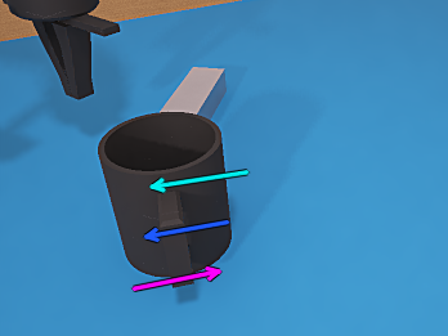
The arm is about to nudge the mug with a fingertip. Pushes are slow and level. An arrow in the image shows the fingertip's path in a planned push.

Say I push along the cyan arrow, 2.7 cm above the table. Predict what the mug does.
It slides, and turns counterclockwise by about 45° (seen from above).

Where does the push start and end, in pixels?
From (246, 172) to (152, 186)
